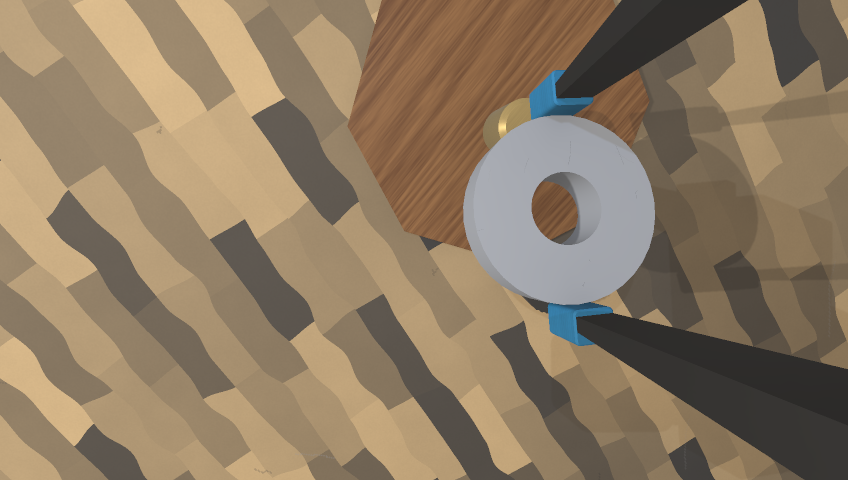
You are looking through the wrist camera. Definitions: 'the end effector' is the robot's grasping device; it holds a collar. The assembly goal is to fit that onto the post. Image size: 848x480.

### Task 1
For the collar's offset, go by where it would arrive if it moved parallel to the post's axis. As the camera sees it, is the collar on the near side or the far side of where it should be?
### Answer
the far side
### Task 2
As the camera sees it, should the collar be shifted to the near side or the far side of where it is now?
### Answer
the near side
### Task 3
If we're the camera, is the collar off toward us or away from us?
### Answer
away from us
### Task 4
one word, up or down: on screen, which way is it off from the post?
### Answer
down
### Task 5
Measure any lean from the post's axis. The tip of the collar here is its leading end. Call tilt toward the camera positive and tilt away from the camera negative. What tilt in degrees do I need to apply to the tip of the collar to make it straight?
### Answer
-1.9°
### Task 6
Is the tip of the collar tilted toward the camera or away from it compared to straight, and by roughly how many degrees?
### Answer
Toward the camera, 1.9°
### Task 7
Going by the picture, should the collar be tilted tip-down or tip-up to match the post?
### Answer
tip-up
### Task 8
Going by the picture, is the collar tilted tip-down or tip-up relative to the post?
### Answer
tip-down
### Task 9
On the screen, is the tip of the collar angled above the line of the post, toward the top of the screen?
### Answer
No
